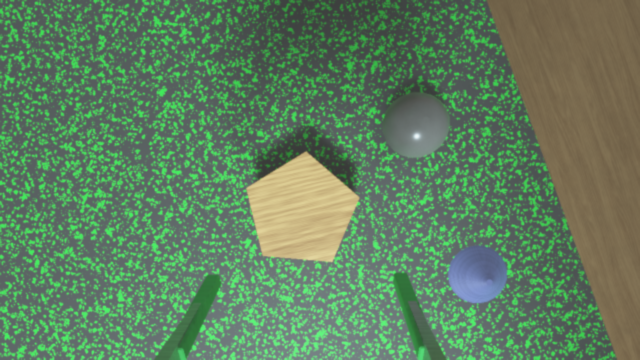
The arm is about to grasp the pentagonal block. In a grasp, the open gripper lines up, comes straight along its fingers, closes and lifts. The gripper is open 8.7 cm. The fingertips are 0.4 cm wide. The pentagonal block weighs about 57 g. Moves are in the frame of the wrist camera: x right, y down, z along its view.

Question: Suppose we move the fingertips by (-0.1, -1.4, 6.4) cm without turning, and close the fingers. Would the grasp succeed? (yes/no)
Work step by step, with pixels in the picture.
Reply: Open fingertips: (249, 229) and (368, 227)
Their height above the table: 0.8 cm
Way in: clear.
The fingers overlap it by 1.8 cm from their tips.
Width at the pads: 5.8 cm
Once gripped, the pads press on it about 20° from head-on.
Weight: about 57 g
Center of mass: (302, 208)
The pads can hold that.
Answer: yes

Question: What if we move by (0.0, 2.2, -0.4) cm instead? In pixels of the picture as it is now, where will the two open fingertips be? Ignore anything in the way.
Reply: (217, 327) and (395, 326)

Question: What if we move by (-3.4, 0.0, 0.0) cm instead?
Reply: (154, 279) and (325, 278)

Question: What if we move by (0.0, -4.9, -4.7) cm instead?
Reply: (171, 183) and (430, 179)

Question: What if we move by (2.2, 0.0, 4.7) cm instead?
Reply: (278, 254) and (407, 253)

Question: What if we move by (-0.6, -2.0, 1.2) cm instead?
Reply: (216, 235) and (375, 233)
